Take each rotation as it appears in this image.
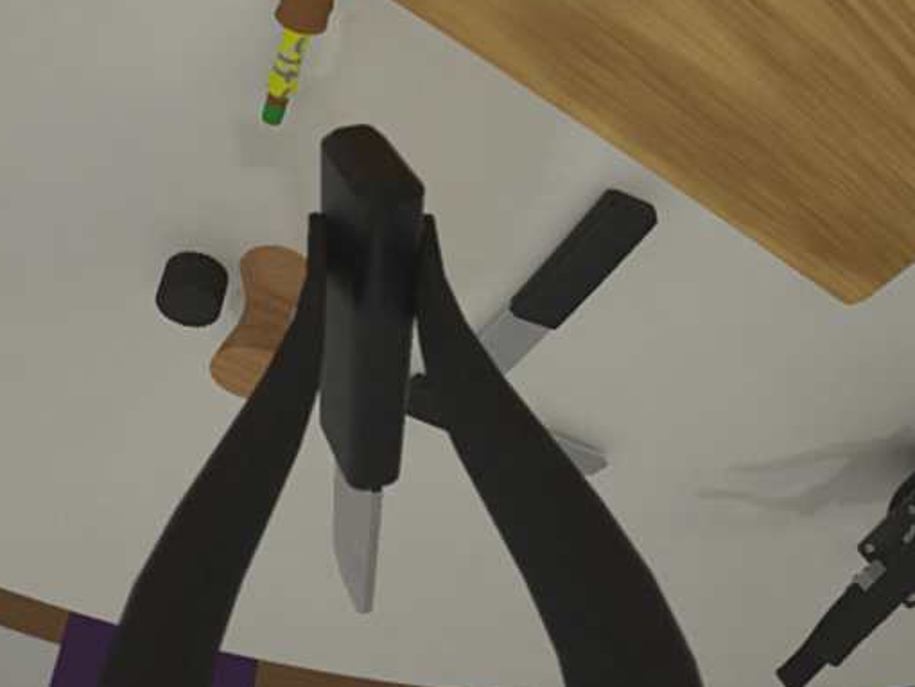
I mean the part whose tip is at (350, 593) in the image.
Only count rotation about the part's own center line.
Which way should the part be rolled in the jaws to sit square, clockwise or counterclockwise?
clockwise
